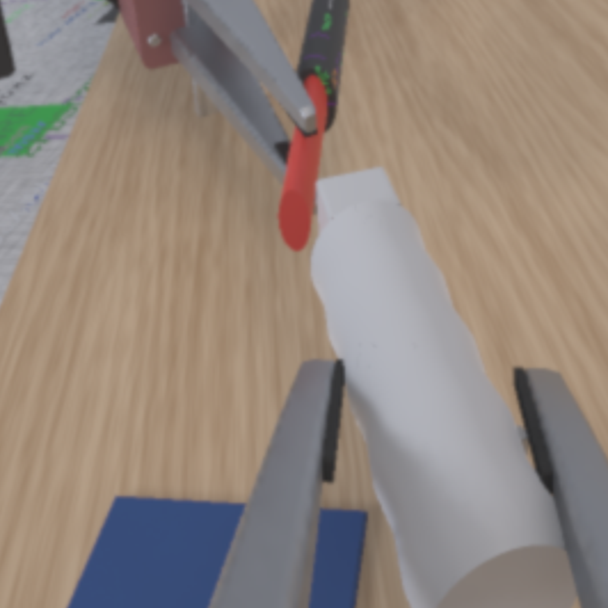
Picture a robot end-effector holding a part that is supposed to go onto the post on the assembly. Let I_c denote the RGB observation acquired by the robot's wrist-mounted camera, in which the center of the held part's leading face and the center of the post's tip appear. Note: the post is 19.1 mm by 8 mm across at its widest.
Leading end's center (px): (351,218)
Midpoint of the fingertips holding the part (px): (428,372)
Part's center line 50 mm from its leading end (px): (428,414)
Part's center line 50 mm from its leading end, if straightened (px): (337,415)
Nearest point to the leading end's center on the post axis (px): (292,233)
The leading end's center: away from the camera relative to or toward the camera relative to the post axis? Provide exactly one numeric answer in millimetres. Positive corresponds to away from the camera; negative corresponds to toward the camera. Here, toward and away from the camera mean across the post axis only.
-7.1
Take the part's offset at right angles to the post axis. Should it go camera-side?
No.
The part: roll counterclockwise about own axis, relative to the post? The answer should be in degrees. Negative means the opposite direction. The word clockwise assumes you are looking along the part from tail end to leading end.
0
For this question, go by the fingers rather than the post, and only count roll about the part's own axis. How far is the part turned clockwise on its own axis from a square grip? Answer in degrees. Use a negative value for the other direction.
0
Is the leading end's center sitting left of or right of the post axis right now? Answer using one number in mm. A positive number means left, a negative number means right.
-13.6
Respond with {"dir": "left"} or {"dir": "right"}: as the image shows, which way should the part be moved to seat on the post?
{"dir": "left"}
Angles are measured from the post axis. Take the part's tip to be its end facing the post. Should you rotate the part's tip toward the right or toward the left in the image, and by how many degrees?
Toward the right, 19°
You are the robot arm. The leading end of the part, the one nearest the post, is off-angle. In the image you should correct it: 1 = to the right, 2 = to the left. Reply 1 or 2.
1
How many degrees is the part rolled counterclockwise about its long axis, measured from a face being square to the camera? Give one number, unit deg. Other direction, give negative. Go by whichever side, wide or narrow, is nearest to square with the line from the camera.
-15
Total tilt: 19 degrees
